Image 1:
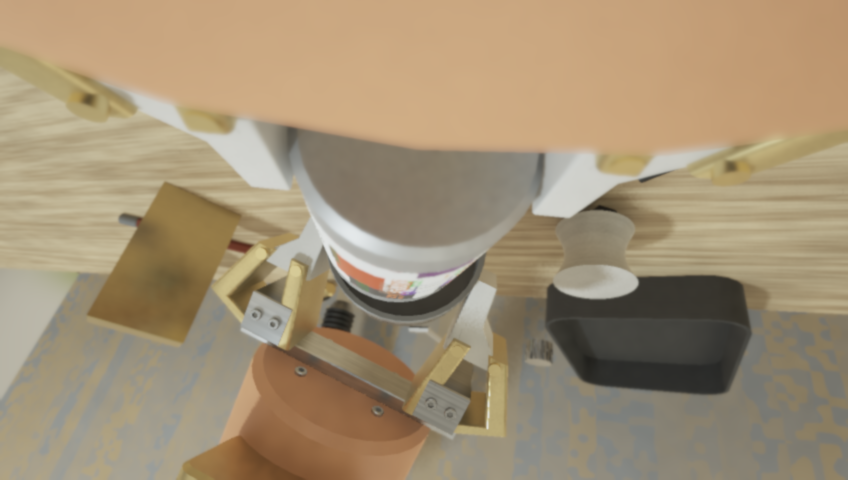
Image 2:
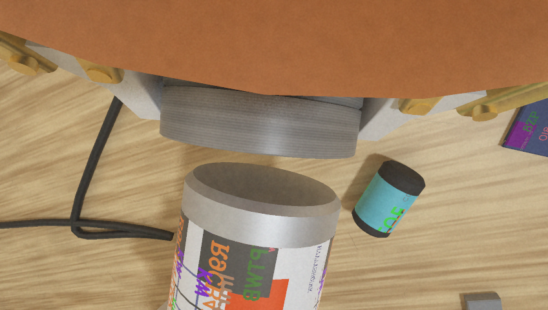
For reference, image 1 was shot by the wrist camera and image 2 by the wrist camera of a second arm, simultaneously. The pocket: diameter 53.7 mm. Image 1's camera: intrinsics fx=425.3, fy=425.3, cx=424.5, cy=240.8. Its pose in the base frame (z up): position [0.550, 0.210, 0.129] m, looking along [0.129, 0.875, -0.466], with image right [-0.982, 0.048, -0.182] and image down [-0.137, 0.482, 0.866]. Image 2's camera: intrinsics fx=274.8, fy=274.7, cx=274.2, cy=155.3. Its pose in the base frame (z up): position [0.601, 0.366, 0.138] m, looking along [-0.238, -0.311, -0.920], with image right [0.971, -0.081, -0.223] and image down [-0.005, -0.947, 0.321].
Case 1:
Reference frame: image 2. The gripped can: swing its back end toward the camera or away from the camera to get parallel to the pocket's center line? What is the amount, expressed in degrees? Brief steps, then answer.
Leading end at (265, 179)
30 mm back along its center line: (250, 266)
If it were straight, that would be at (255, 268)
The difference has a component of 1.2 px away from the camera
At about 1.63 px/mm, that's 1.2 / 1.63 = 0.7 mm
Its back end leans asin(0.7 / 30) = 1° that way, so its leading end points toward the camera
Final answer: 1 deg toward
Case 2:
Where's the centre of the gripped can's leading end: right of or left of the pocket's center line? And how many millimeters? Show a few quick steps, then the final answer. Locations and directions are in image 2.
Leading end at (265, 179), pocket at (259, 142)
Gap along the axis ≈ 11.5 mm
Pushed straight in, it lands at (269, 143)
Its miss has a component of 10.5 px right
Scale that way ≈ 3.21 px/mm
Offset = 10.5 / 3.21 = 3.3 mm
Final answer: 3.3 mm right
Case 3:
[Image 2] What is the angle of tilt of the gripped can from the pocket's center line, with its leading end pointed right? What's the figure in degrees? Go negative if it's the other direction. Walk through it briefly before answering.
Leading end at (265, 179)
30 mm back along its center line: (250, 266)
If it were straight, that would be at (255, 268)
The difference has a component of 5.6 px left
At about 3.02 px/mm, that's 5.6 / 3.02 = 1.9 mm
Its back end leans asin(1.9 / 30) = 4° that way, so its leading end points right
Final answer: 4
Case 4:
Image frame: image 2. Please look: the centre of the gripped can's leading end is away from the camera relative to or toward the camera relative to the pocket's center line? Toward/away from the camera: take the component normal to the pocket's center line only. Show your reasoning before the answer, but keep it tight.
Image 2: leading end at (265, 179), pocket at (259, 142)
Image 1: leading end at (398, 229), pocket at (407, 240)
Let g be the gap along the axis, d the offset away from image 2's camera, and s the offset to the right in image 2
s ≈ 3.3 mm
In image 2 it looks 11.5 mm out along the axis: 1.0 g - 0.09 d = 11.5
In image 1 it looks 3.4 mm out along the axis: 0.26 g + 0.9 d + 0.35 s = 3.4
Solving: g = 11.4 mm, d = -0.8 mm
Final answer: toward
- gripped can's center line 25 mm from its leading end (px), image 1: (404, 205)
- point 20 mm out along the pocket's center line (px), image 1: (408, 224)
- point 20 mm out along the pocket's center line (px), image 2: (252, 203)
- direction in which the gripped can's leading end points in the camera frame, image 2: [0.18, -0.97, -0.15]
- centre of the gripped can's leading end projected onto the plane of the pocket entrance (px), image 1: (398, 238)
